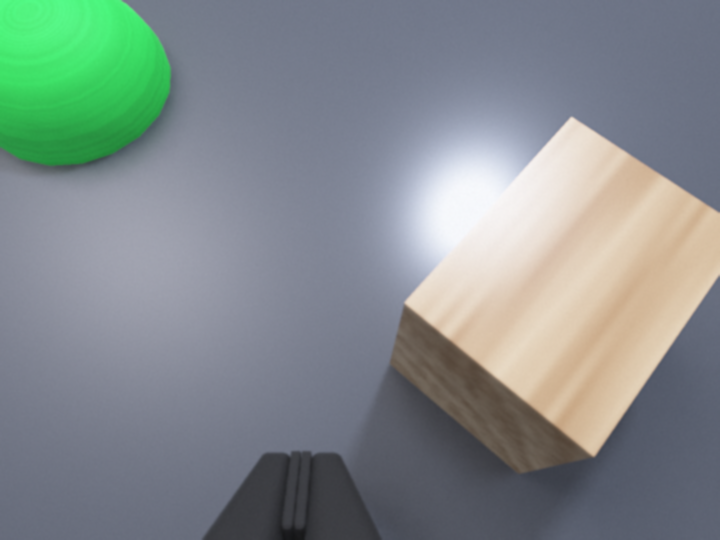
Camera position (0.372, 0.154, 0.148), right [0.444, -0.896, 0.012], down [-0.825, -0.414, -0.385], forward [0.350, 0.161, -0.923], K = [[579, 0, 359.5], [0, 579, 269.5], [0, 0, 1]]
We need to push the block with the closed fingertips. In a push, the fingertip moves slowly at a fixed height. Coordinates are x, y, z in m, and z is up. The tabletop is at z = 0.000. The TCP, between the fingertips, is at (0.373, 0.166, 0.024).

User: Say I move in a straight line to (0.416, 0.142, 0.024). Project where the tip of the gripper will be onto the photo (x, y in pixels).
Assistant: (491, 343)

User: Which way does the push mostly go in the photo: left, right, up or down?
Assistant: right

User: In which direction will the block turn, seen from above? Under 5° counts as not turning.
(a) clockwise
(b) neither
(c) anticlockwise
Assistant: b

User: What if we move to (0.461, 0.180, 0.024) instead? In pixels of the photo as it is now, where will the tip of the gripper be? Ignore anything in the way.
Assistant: (415, 128)

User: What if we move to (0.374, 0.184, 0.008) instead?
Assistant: (240, 441)

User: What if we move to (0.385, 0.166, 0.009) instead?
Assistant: (332, 432)
